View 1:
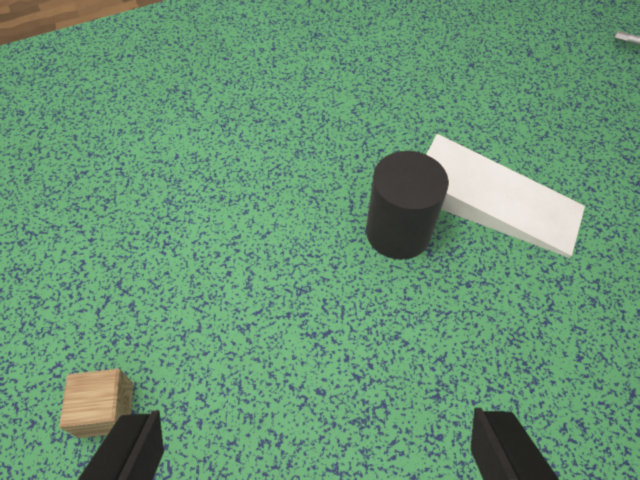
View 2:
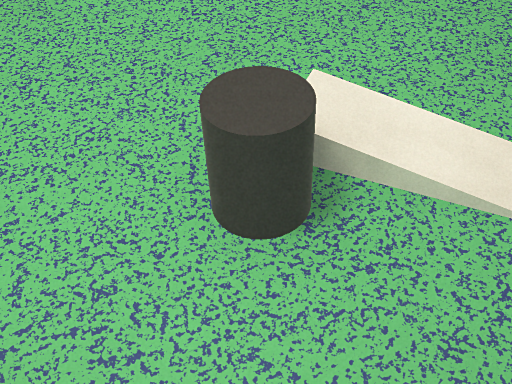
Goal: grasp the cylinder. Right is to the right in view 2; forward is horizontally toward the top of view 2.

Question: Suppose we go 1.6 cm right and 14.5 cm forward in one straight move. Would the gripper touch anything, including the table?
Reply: No
